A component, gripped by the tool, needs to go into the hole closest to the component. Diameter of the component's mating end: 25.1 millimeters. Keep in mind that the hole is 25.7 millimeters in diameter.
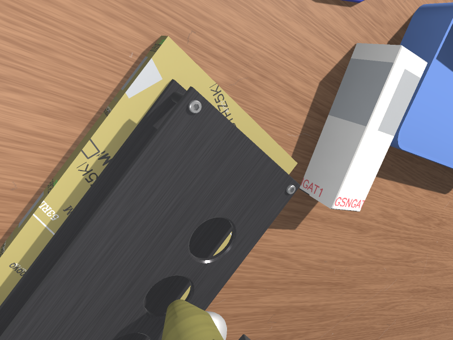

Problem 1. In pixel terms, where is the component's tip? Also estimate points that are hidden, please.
(176, 307)
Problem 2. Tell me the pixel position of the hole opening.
(169, 297)
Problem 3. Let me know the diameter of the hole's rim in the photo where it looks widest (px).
53
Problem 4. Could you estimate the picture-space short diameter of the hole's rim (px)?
34
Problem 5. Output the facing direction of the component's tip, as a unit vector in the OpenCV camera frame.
[-0.47, -0.40, 0.79]
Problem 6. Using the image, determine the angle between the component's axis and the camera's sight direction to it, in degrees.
52
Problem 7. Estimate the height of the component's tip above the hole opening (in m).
0.0057
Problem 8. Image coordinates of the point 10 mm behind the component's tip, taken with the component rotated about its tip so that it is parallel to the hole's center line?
(183, 322)
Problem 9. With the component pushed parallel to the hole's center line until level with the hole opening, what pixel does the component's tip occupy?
(172, 299)
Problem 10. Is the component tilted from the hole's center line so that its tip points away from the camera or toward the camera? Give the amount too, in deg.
2 degrees toward
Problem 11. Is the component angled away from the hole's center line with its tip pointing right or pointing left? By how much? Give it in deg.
1 degree right
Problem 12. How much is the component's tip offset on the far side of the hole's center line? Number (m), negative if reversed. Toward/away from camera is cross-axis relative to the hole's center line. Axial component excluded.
0.0025
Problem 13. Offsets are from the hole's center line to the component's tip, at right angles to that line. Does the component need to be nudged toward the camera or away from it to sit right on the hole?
Toward it
